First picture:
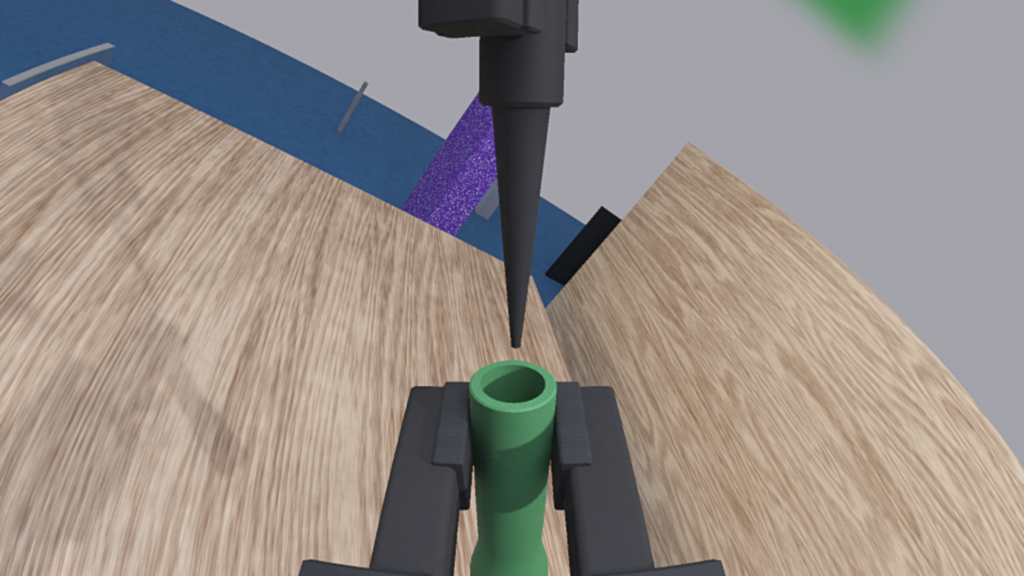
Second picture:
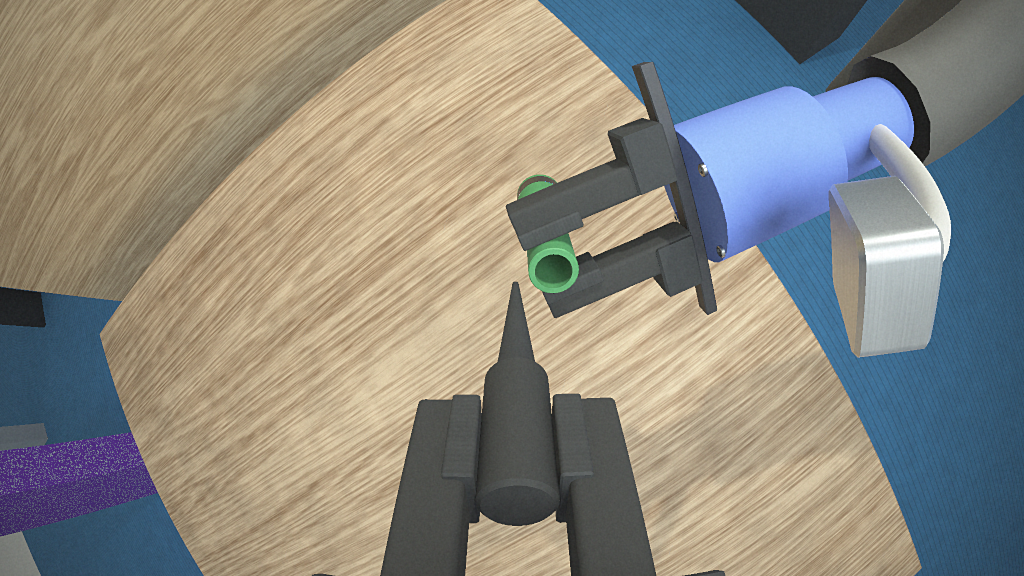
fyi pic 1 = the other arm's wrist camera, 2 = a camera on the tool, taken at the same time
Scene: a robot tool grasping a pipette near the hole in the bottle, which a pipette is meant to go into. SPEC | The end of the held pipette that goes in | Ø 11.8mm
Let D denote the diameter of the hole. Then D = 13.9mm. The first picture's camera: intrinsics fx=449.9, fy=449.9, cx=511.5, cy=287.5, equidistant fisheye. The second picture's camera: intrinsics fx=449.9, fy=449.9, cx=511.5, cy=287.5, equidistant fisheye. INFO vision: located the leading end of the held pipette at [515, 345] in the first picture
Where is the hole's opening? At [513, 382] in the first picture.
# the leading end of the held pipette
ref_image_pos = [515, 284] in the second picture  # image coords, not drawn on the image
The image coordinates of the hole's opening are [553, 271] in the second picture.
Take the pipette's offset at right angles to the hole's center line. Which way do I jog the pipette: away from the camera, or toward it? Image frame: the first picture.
toward
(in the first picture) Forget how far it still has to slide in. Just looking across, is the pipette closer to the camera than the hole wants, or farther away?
farther away
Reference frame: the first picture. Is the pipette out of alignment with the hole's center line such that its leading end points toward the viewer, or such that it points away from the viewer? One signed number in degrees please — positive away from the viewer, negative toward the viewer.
0.1
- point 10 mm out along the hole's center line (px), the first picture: [513, 342]
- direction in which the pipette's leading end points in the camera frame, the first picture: [-0.02, 0.91, 0.41]
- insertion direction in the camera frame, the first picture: [-0.01, 0.91, 0.41]
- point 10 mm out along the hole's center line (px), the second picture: [556, 284]
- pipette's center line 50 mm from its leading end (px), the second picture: [516, 368]
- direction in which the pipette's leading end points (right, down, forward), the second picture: [0.00, -0.47, 0.88]
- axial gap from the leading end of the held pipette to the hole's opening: 0.2 mm
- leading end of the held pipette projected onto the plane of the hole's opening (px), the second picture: [515, 283]
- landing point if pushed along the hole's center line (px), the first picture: [515, 346]
